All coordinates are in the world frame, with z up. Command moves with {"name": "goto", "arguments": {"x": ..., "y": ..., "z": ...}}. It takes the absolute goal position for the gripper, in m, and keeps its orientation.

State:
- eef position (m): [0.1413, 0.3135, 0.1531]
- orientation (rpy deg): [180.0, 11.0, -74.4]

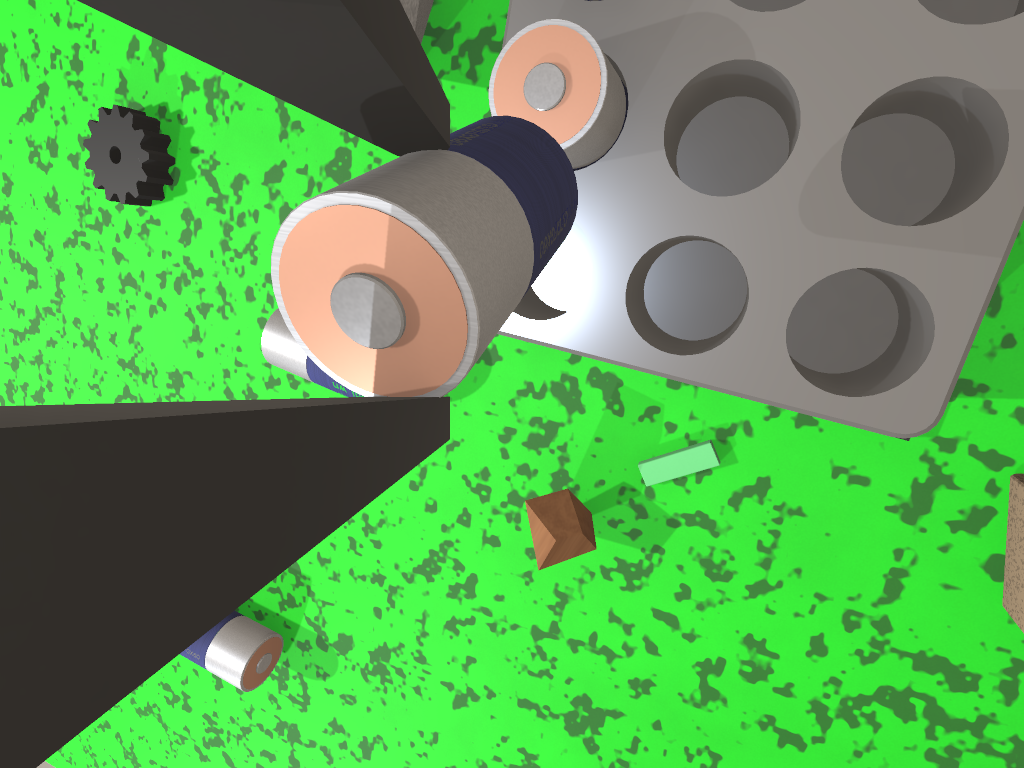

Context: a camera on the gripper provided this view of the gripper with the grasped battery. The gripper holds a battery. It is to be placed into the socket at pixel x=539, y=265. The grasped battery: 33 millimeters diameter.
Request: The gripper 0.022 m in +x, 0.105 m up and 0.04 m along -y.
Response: {"name": "goto", "arguments": {"x": 0.1633, "y": 0.2735, "z": 0.2581}}
